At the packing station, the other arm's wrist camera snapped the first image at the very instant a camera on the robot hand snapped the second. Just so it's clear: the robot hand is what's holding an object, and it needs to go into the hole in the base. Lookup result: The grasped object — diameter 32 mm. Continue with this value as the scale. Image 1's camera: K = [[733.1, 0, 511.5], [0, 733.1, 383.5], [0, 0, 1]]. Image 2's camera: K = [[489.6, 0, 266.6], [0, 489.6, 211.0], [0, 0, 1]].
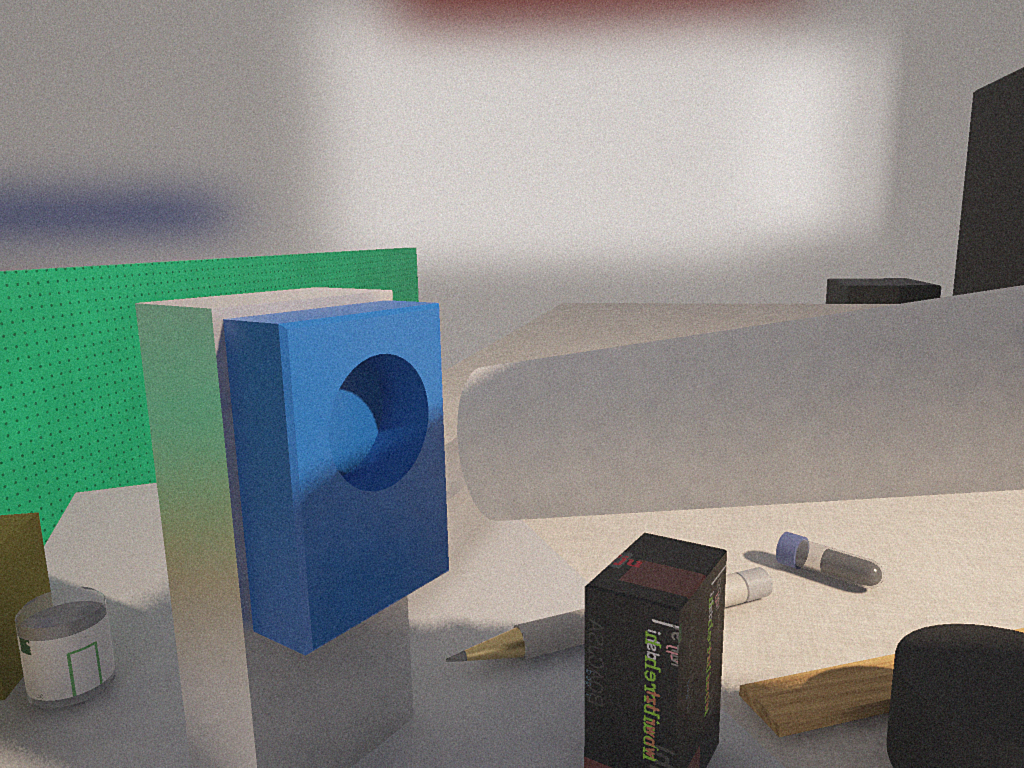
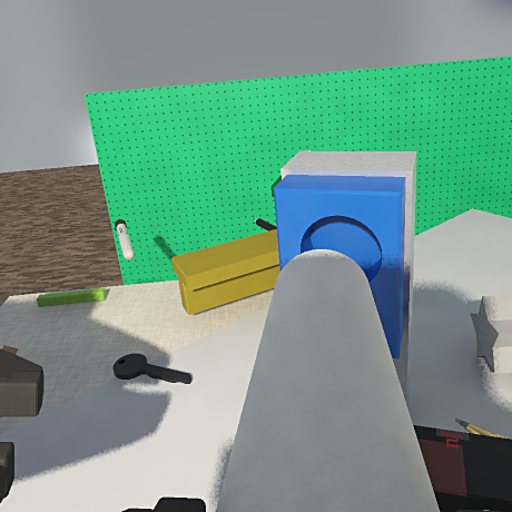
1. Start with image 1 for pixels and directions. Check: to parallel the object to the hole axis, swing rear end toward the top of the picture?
no

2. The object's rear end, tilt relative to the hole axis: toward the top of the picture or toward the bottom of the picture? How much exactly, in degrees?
15° up

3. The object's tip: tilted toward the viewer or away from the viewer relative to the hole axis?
toward

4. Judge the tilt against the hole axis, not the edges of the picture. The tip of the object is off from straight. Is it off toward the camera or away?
toward
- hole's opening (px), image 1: [382, 422]
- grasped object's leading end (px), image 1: [493, 442]
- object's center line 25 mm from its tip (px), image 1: [609, 430]
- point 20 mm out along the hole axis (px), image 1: [448, 434]
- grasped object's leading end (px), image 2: [321, 295]
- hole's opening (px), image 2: [340, 253]
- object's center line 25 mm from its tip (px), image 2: [322, 326]
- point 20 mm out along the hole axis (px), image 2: [329, 278]
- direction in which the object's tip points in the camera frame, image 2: [0.10, -0.18, 0.98]
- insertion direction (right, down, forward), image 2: [0.32, -0.36, 0.88]
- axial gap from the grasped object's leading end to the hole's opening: 32 mm
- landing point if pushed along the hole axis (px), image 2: [340, 253]
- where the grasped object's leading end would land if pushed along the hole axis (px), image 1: [382, 422]

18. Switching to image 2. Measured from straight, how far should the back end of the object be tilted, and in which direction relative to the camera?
15°, away from the camera
